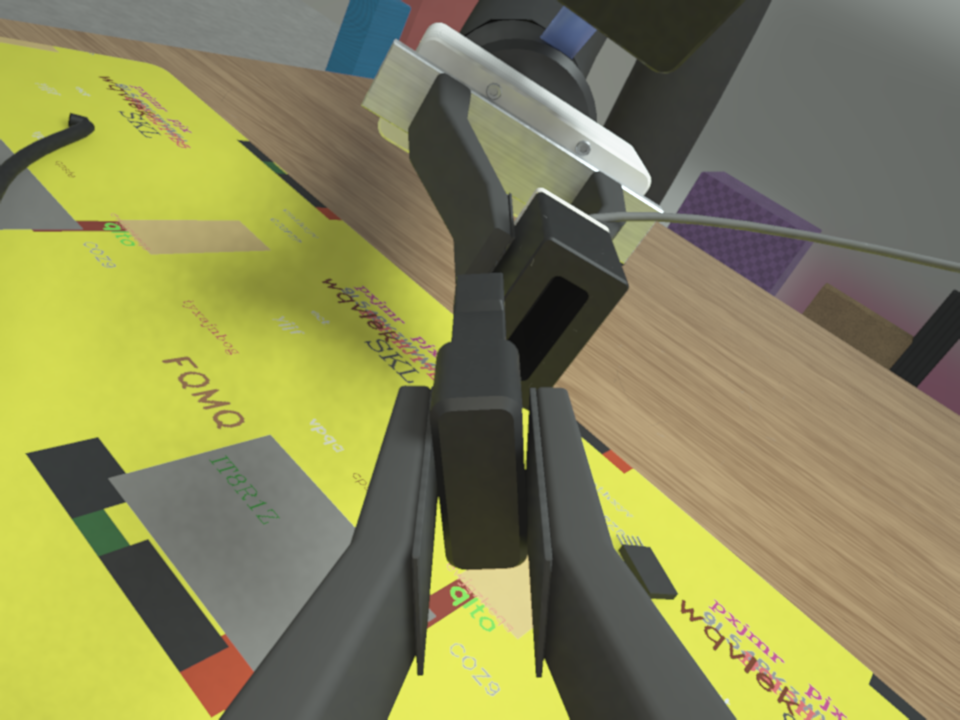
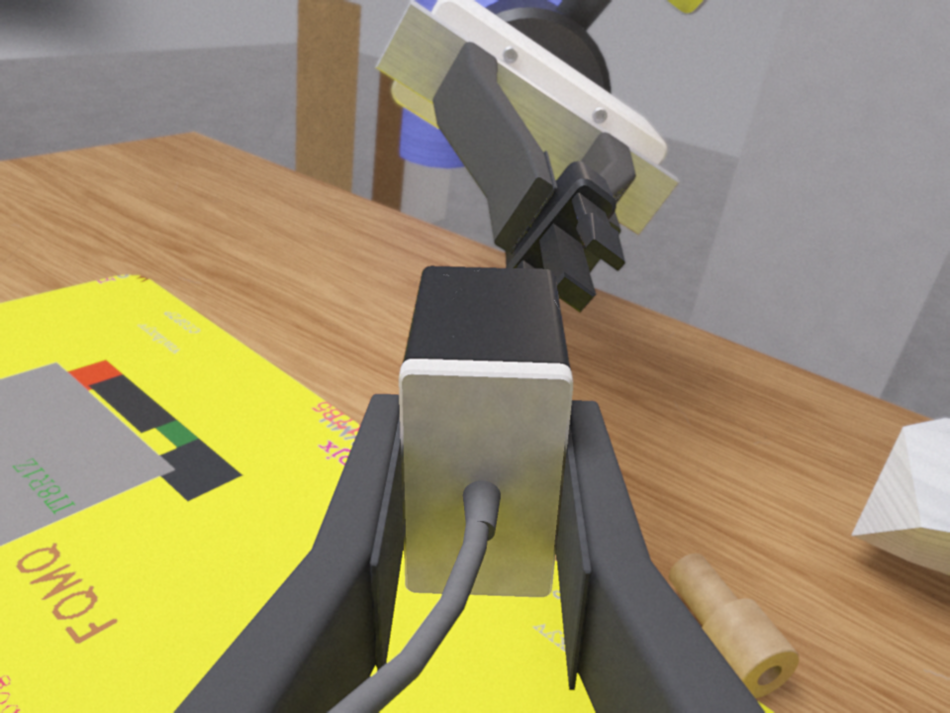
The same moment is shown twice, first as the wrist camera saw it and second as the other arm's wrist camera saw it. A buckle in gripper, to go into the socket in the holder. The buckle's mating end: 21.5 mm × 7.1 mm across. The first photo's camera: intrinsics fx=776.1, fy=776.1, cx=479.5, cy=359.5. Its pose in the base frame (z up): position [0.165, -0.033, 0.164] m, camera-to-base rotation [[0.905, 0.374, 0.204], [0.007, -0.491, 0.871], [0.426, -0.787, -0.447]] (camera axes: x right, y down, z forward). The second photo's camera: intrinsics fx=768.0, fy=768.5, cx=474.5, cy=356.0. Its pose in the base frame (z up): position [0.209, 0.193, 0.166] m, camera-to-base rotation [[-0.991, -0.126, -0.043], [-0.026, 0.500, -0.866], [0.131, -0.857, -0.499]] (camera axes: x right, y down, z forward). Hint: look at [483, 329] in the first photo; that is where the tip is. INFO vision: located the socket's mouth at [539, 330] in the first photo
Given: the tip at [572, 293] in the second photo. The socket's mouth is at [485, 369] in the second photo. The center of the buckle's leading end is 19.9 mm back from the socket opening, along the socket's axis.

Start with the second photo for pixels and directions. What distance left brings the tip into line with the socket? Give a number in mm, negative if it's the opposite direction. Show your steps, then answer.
Tip at [572, 293], socket at [485, 369]
Gap along the axis ≈ 19.9 mm
Pushed straight in, it lands at [584, 351]
Its miss has a component of 100.3 px right
Scale that way ≈ 6.82 px/mm
Offset = 100.3 / 6.82 = 14.7 mm
Answer: 14.7
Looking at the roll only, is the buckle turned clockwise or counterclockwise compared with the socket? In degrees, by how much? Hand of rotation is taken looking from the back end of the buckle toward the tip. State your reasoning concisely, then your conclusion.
Across its tip, its midline runs from [536, 334] to [610, 250]
Matched to the socket, that would run from [567, 344] to [577, 239]
So it's rolled about 35° counterclockwise
Answer: counterclockwise, 35°
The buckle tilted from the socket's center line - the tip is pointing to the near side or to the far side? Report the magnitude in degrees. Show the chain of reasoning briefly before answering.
Tip at [572, 293]
30 mm back along its center line: [558, 232]
If it were straight, that would be at [559, 231]
The difference has a component of 1.1 px to the far side
At about 4.68 px/mm, that's 1.1 / 4.68 = 0.2 mm
Its back end leans asin(0.2 / 30) = 0° that way
Answer: 0°
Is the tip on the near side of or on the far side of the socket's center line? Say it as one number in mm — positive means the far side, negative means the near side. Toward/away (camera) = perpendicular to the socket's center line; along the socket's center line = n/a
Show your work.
The second photo: tip at [572, 293], socket at [485, 369]
The first photo: tip at [483, 329], socket at [539, 330]
Let g be the gap along the axis, d the offset away from the second photo's camera, and s the offset to the right in the second photo
s ≈ 14.7 mm
In the second photo it looks 13.1 mm out along the axis: 0.51 g - 0.85 d + 0.11 s = 13.1
In the first photo it looks -1.2 mm out along the axis: 0.47 g + 0.6 d - 0.65 s = -1.2
Solving: g = 19.8 mm, d = -1.6 mm
Answer: -1.6
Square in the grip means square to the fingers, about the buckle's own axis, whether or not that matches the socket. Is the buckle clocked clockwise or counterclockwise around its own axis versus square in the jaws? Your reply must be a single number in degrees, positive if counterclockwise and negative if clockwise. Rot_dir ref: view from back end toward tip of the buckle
4
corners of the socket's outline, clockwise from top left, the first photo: [555, 272], [592, 294], [525, 383], [489, 364]
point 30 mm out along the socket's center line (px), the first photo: [550, 421]
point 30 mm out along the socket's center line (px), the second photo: [487, 285]
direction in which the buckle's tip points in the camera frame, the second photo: [-0.02, 0.48, -0.87]
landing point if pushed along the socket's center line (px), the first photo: [483, 278]
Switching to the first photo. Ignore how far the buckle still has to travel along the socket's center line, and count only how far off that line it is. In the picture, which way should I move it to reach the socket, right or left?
right
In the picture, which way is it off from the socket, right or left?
left
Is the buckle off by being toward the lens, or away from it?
Toward the lens, 11.2 mm.
